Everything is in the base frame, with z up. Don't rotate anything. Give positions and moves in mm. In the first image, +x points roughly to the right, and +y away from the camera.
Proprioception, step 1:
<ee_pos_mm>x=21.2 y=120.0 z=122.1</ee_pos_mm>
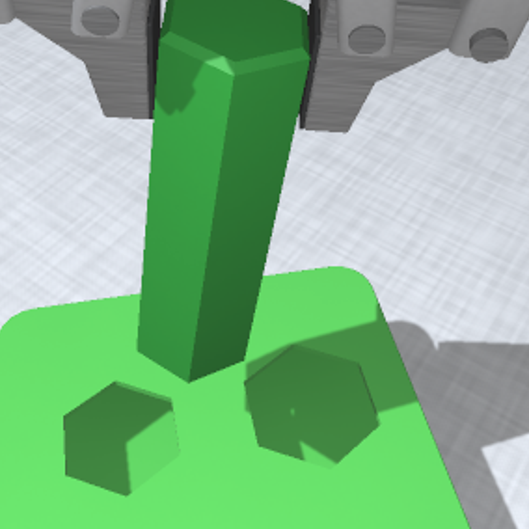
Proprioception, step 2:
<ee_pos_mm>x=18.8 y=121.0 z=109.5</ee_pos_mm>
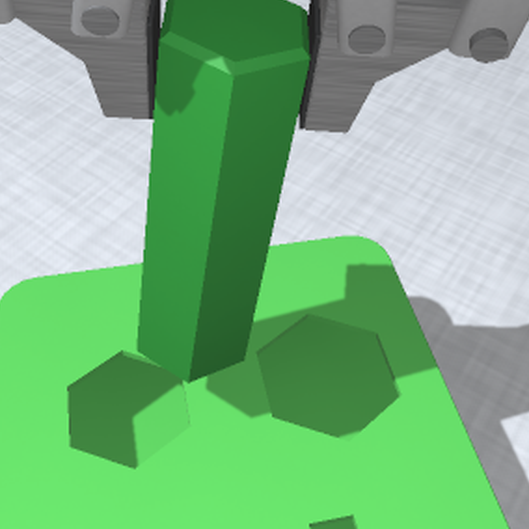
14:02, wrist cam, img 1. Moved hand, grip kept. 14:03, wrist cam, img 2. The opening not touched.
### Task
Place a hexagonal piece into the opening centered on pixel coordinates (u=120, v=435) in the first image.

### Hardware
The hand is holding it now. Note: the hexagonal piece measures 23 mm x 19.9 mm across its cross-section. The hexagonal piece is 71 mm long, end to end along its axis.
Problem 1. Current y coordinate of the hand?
121.0 mm

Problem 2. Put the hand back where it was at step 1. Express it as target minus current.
x=2.4 y=-1.0 z=12.6
